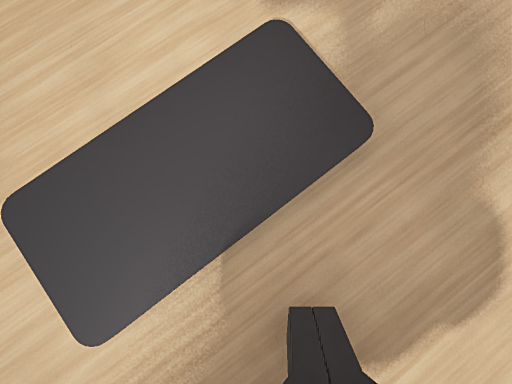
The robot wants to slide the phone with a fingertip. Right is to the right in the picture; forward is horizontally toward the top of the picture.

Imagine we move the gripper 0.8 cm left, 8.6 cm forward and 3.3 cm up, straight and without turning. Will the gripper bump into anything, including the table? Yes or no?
No
